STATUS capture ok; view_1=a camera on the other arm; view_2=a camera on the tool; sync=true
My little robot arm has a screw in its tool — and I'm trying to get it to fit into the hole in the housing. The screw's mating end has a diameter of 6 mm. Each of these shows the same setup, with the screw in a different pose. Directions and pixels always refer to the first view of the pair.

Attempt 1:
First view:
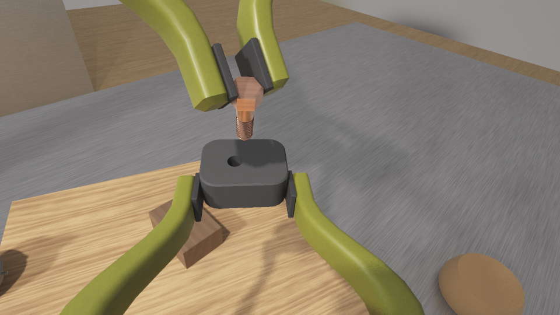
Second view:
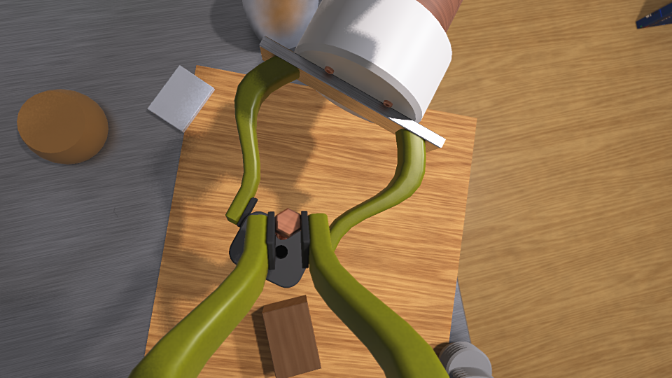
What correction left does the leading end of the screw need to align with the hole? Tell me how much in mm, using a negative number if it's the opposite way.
4.1
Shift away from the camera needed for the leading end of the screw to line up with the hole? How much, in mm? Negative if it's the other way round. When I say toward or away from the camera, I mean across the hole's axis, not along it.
8.0
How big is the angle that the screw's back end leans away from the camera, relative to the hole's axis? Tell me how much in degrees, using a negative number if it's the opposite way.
-11
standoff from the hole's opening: 22.3 mm

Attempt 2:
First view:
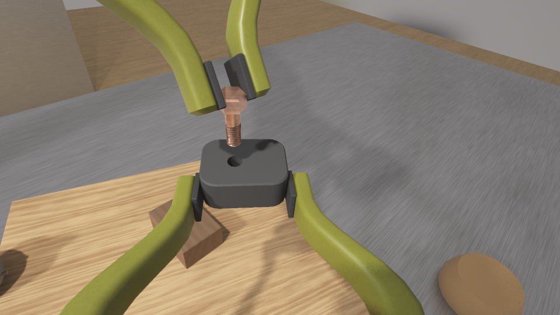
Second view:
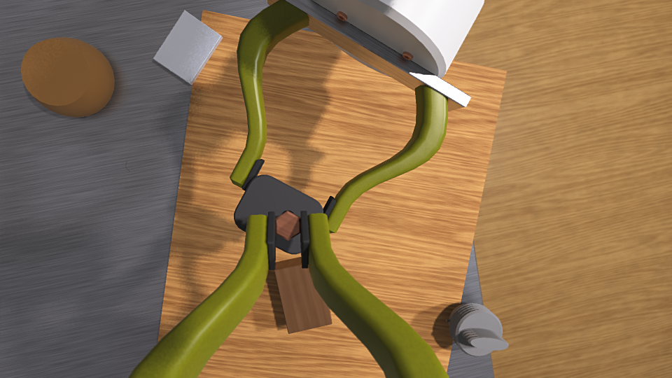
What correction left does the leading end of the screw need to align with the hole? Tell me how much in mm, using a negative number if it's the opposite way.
0.0
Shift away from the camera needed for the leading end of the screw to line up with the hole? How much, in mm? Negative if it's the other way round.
0.0
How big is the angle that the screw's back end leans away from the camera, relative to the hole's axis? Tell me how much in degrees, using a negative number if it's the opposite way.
0
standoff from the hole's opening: 11.3 mm

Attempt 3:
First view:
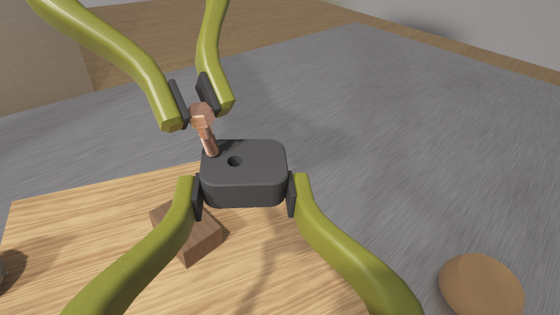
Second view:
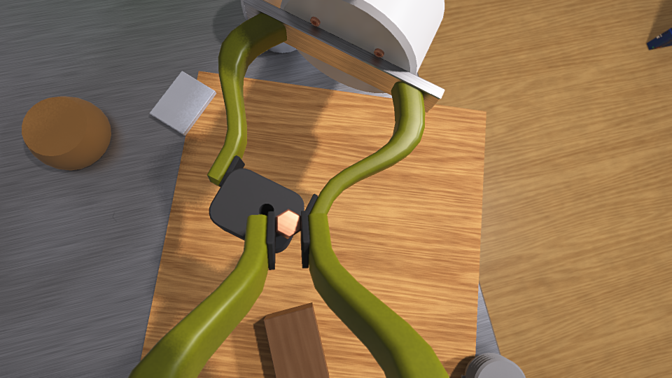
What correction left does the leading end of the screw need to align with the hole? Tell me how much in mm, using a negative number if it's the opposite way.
-9.3
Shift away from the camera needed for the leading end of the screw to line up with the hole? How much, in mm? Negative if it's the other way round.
-5.0
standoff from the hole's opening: 1.7 mm

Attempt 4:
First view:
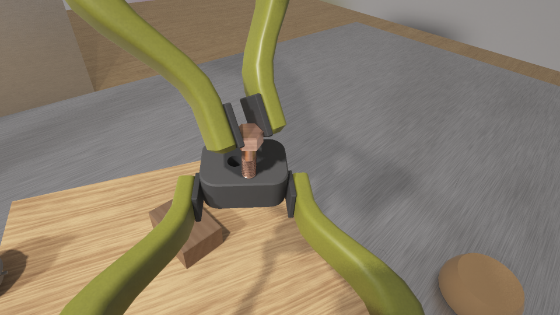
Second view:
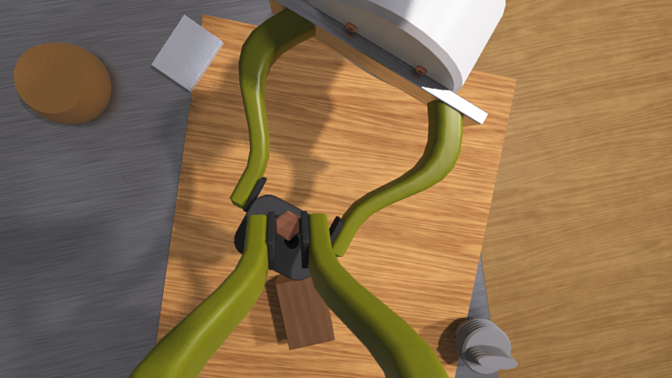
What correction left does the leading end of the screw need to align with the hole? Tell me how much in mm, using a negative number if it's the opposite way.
5.8
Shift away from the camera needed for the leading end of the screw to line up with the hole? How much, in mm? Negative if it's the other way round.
7.5
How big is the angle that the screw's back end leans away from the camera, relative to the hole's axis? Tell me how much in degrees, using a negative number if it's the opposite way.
0
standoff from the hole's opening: 0.1 mm

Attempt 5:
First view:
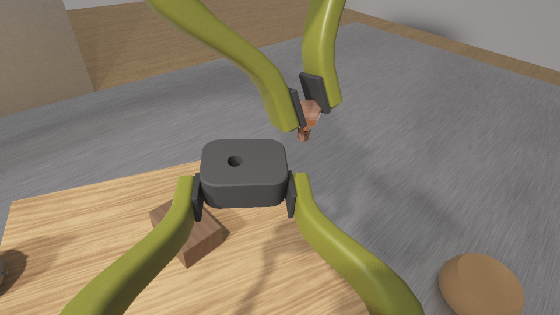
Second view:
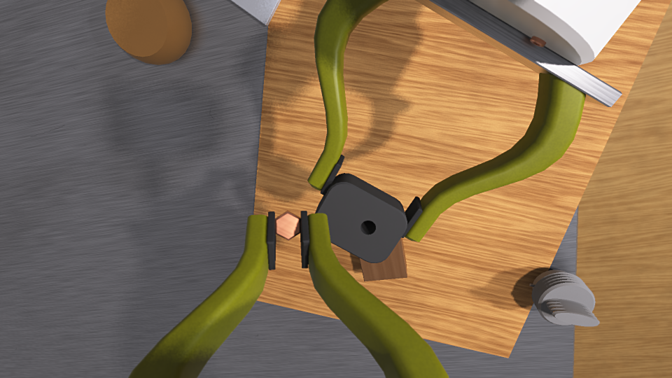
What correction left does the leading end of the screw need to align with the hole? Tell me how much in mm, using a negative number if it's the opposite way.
30.0
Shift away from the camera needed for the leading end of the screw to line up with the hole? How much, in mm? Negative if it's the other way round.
-17.6
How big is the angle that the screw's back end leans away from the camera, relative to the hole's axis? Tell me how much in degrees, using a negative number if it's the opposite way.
-20
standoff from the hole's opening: 1.5 mm
